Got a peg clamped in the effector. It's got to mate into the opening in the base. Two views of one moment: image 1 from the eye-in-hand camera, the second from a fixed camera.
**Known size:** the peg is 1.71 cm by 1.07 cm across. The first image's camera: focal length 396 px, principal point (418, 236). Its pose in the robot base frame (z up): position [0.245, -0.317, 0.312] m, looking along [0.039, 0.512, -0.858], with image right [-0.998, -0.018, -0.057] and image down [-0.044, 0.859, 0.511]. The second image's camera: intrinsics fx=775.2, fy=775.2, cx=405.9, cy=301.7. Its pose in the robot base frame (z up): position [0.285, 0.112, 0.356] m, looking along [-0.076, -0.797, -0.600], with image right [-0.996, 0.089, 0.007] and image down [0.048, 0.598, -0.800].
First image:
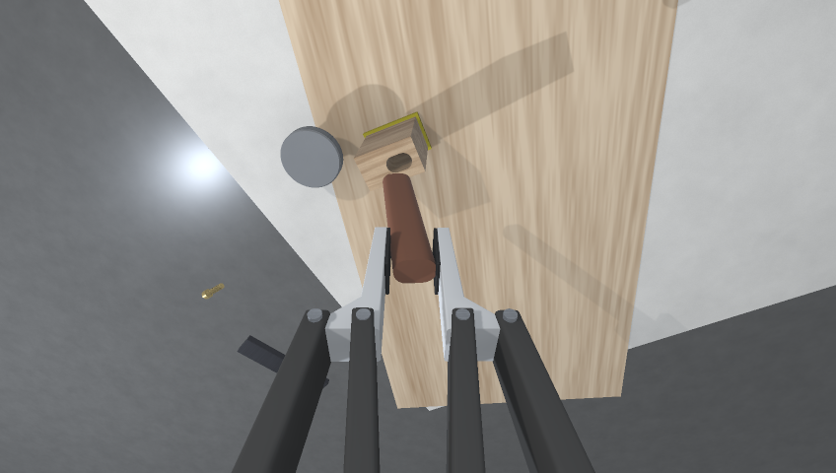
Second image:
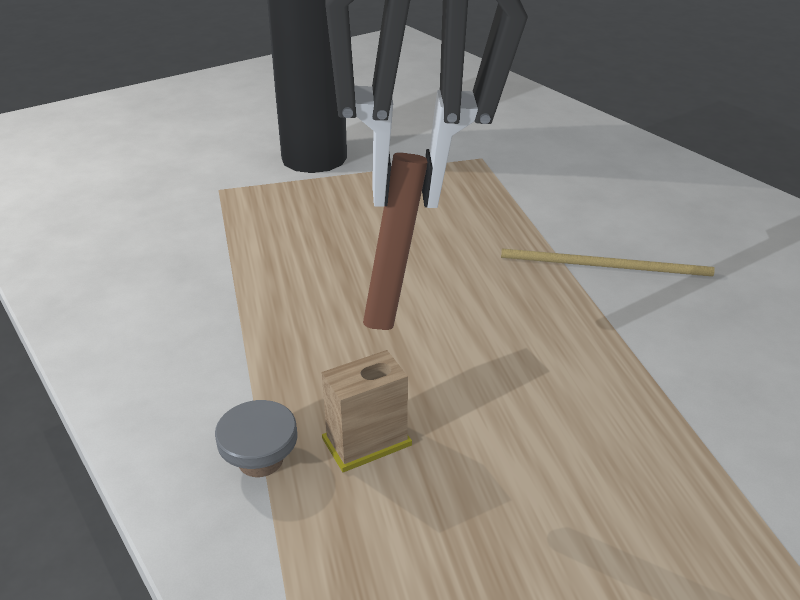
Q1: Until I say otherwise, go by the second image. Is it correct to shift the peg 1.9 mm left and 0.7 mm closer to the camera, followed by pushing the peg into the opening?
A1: Not yet. Tilt the peg's rear end 10° left and 3° closer to the camera, pivoting on its tip. Roll it 23° counterclockwise, as seen from its rear end. Then make that move, and slide it straight in.
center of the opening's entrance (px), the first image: (399, 162)
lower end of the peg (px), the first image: (396, 182)
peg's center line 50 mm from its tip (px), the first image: (404, 217)
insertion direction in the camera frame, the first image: [0.06, -0.51, 0.86]
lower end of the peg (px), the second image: (378, 323)
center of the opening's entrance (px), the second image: (376, 371)
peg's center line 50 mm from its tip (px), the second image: (393, 245)
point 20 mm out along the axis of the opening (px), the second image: (375, 344)
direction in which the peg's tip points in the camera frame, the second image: [-0.18, 0.82, 0.54]
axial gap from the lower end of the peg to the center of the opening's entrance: 34.4 mm
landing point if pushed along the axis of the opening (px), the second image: (379, 370)
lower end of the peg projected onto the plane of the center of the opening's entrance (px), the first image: (401, 162)
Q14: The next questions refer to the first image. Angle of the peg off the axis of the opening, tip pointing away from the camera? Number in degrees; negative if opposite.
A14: +5
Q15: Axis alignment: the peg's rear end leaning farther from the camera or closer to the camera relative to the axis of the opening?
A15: closer
